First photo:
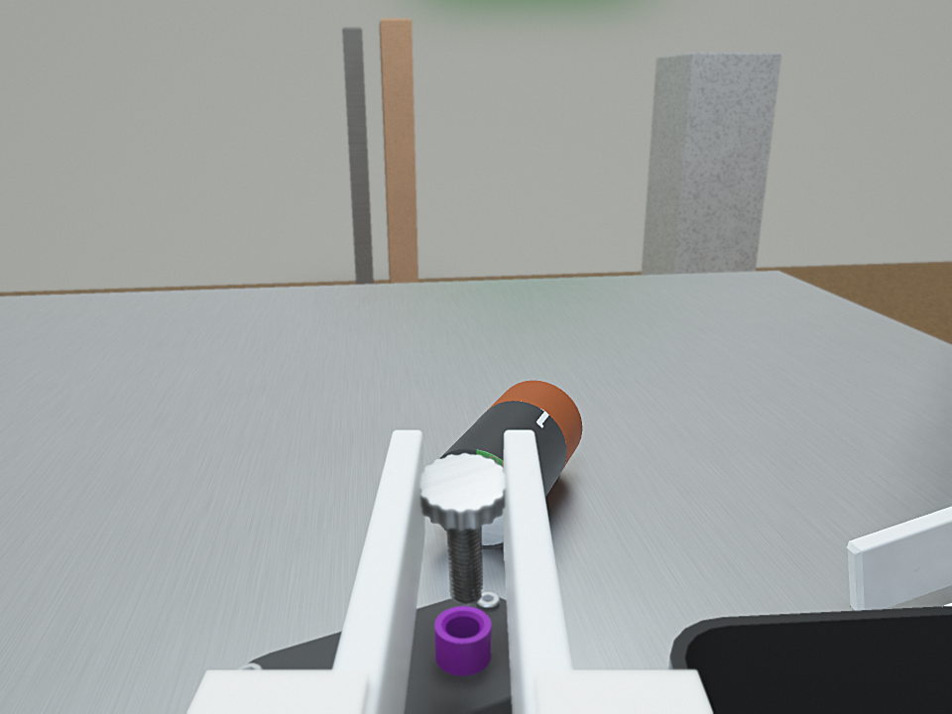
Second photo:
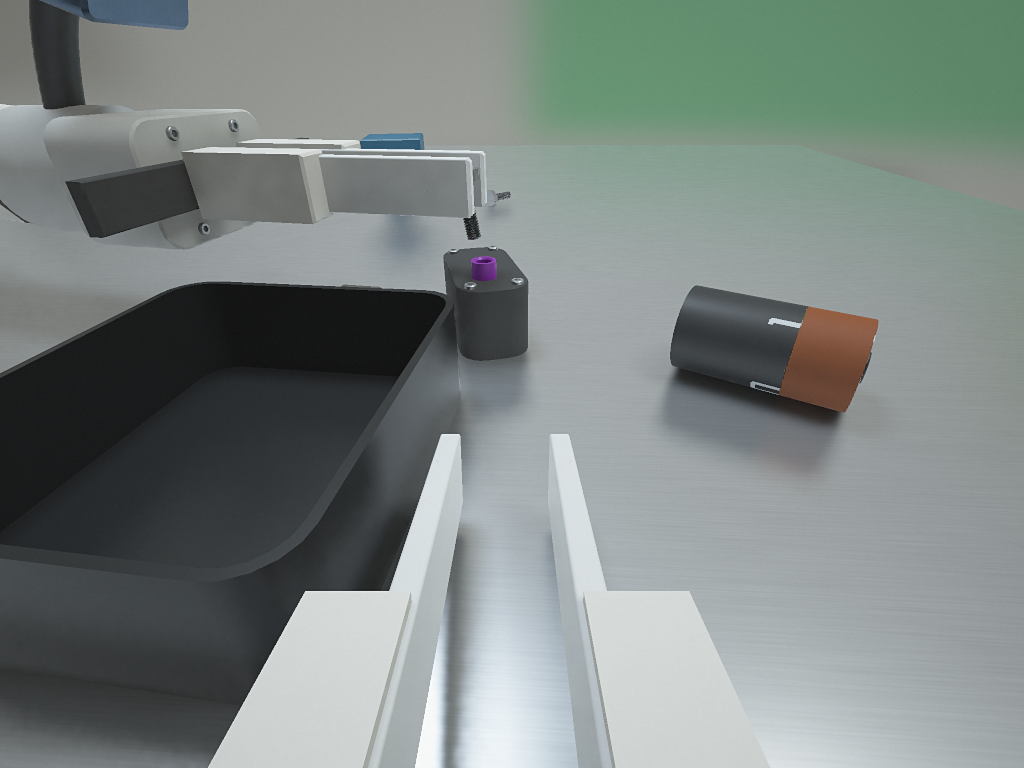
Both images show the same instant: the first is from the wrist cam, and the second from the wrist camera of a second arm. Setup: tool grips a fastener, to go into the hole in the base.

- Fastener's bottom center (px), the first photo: x=466, y=593
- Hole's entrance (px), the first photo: x=462, y=624
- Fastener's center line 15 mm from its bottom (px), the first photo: x=464, y=528
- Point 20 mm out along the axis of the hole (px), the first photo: x=462, y=529
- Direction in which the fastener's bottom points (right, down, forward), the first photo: [0.02, 0.87, 0.50]
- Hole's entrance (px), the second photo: x=483, y=260
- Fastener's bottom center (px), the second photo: x=474, y=238
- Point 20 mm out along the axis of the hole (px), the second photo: x=481, y=209
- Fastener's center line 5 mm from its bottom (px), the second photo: x=471, y=225
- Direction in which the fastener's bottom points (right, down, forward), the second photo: [0.19, 0.86, 0.47]
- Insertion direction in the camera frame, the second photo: [0.01, 0.85, 0.53]
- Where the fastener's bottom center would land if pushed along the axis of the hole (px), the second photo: x=475, y=260
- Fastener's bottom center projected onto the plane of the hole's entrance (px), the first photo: x=466, y=635

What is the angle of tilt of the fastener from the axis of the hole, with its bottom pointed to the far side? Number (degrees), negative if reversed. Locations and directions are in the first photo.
11

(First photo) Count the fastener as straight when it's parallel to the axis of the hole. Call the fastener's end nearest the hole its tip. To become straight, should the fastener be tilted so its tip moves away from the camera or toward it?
It should be tilted so its tip moves toward the camera.

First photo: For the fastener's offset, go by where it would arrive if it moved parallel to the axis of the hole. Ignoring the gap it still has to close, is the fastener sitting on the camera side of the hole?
Yes

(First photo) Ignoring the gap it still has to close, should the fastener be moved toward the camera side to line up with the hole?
No

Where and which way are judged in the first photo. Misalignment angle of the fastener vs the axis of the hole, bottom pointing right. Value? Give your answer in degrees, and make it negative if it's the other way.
1

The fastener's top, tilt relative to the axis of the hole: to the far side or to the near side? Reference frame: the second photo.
Far side

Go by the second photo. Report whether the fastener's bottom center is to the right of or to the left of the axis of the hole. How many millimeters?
3 mm left

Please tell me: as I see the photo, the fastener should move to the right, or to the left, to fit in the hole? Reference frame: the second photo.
To the right
